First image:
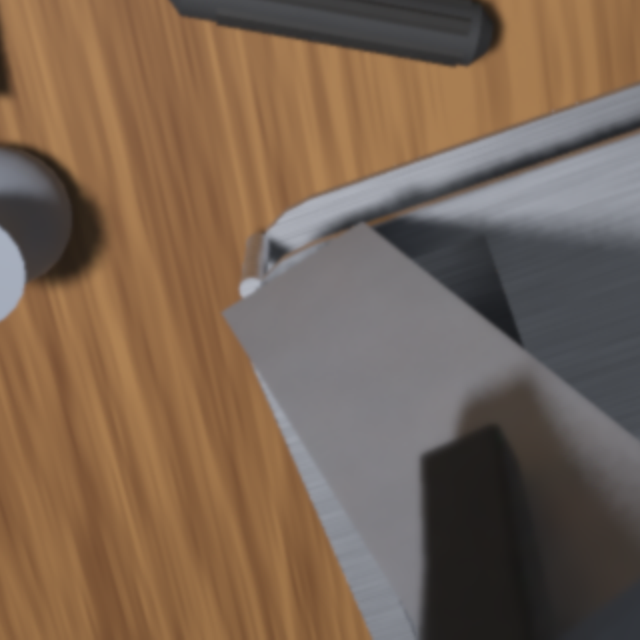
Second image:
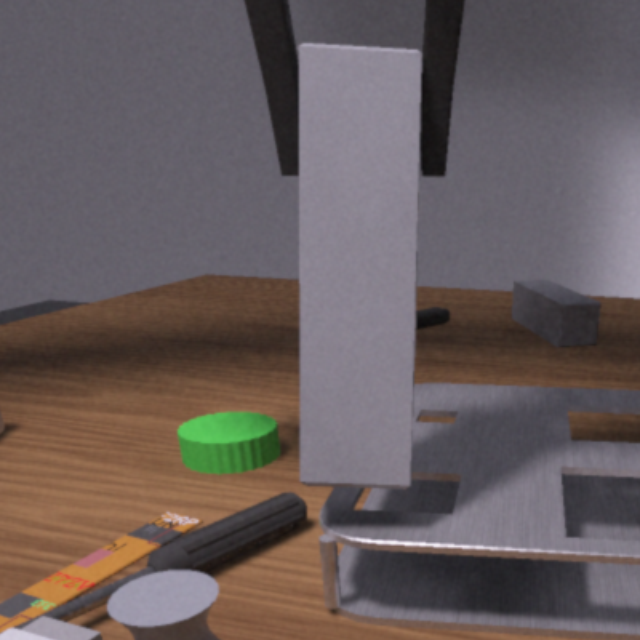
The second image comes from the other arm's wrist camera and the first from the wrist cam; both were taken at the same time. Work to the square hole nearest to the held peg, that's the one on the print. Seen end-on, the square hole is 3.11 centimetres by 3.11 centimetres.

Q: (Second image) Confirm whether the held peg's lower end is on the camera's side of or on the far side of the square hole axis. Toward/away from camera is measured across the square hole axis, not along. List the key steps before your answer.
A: The second image: tip at (359, 482), square hole at (408, 490)
The first image: tip at (329, 329), square hole at (431, 330)
Let g be the gap along the axis, d the offset away from the second image's camera, and s the offset to the right in the second image
s ≈ -14.7 mm
In the second image it looks 2.6 mm out along the axis: 0.91 g + 0.4 d + 0.01 s = 2.6
In the first image it looks -18.3 mm across the axis (right is positive): 0.94 d + 0.34 s = -18.3
Solving: g = 9.2 mm, d = -14.2 mm
Final answer: Camera's side
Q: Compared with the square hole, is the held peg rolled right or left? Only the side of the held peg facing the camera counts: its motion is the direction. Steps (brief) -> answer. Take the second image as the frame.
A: Across its tip, its midline runs from (312, 481) to (406, 484)
Matched to the square hole, that would run from (314, 480) to (406, 484)
So it's rolled about 8° right
Final answer: Right
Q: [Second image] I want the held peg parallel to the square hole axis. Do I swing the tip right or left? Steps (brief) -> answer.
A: Tip at (359, 482)
50 mm back along its center line: (362, 303)
If it were straight, that would be at (349, 304)
The difference has a component of 11.0 px right
At about 3.74 px/mm, that's 11.0 / 3.74 = 2.9 mm
Its rear end leans asin(2.9 / 50) = 3° that way, so its tip points left
Final answer: Right
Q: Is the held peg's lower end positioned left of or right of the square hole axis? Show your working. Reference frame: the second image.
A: Tip at (359, 482), square hole at (408, 490)
Gap along the axis ≈ 9.3 mm
Pushed straight in, it lands at (361, 511)
Its miss has a component of 48.0 px left
Scale that way ≈ 3.26 px/mm
Offset = 48.0 / 3.26 = 14.7 mm
Final answer: Left
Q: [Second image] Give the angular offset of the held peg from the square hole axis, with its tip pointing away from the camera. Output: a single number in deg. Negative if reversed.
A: -18
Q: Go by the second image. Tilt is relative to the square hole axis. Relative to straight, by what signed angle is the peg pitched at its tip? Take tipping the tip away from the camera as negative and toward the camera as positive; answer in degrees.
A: +18°
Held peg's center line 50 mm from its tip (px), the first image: (433, 450)
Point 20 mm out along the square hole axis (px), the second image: (407, 430)
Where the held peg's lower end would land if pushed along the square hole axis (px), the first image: (328, 306)
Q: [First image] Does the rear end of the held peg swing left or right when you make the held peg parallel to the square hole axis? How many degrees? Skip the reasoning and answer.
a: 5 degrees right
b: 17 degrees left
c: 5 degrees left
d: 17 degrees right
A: b
